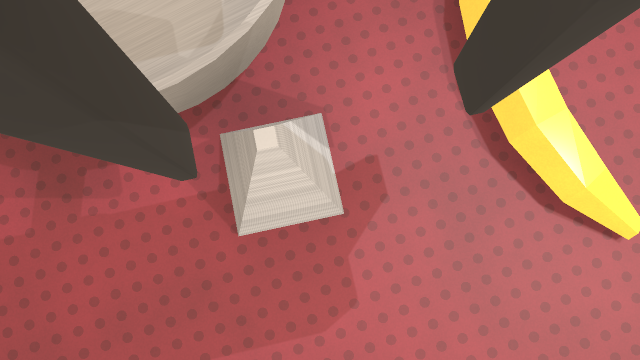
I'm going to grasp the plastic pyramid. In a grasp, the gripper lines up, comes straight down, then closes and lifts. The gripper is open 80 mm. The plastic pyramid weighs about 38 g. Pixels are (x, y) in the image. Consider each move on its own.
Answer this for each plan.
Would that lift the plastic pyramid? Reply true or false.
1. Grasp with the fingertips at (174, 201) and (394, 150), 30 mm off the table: true
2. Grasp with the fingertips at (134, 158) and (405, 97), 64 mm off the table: false
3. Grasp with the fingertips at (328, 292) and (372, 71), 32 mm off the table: false
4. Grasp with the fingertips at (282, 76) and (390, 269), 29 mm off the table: false
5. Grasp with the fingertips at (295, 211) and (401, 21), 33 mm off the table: false
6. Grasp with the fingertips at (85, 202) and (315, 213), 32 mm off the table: false
